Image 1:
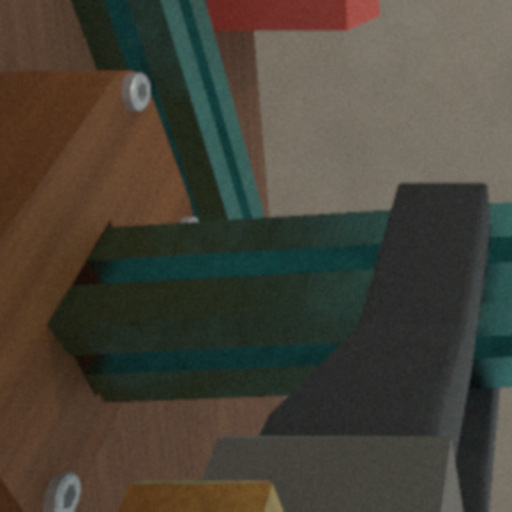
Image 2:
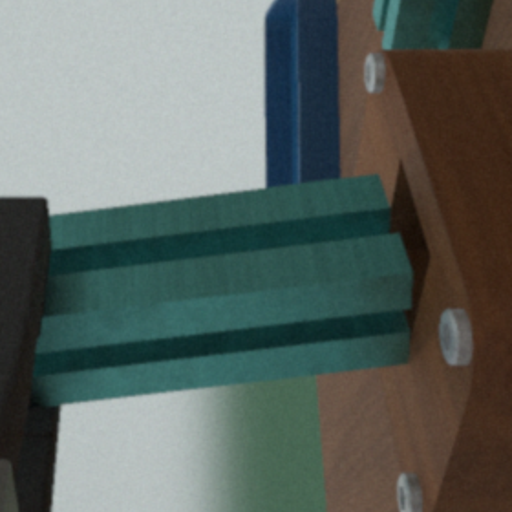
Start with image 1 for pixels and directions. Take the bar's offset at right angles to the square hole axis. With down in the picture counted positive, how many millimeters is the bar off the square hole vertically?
1 mm
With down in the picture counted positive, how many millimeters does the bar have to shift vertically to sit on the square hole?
-1 mm
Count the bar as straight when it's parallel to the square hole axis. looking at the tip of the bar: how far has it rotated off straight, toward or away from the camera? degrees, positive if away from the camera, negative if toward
+7°
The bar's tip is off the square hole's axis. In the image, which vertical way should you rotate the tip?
Up
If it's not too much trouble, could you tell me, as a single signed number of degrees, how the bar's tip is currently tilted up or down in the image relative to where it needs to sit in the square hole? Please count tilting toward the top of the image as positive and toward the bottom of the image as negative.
-3°
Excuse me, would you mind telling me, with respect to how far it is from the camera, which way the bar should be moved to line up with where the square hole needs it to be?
Farther from the camera
